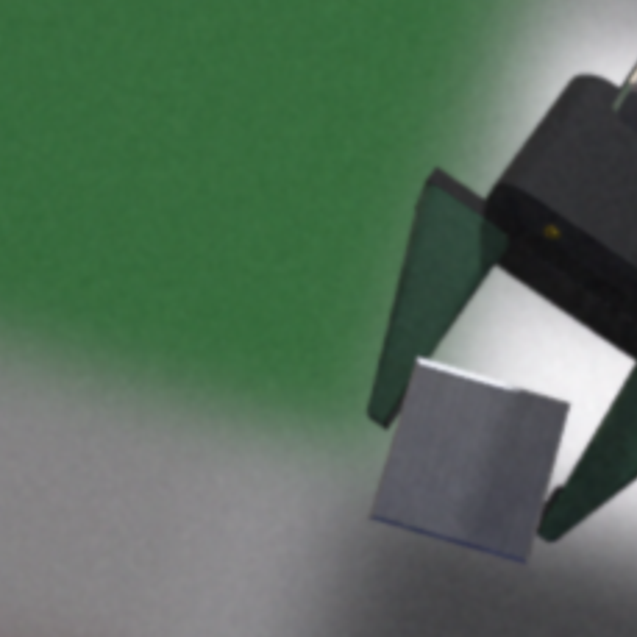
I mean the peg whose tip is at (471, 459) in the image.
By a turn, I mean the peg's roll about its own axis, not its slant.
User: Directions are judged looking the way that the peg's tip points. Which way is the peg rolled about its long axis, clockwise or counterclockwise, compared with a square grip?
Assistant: clockwise
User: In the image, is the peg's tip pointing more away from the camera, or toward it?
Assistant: toward
